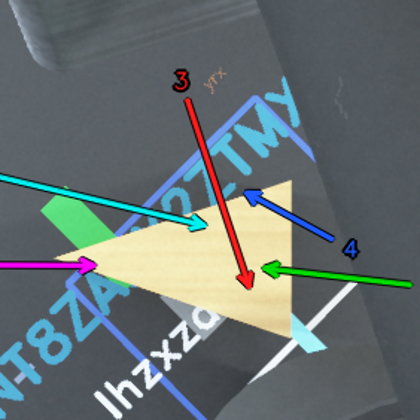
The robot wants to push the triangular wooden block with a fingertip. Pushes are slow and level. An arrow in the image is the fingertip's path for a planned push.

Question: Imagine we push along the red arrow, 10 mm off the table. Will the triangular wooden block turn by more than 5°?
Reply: Yes

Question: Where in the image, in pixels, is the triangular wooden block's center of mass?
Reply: [207, 258]

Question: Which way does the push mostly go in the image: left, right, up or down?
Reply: down

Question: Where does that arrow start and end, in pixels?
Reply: From [187, 100] to [248, 286]
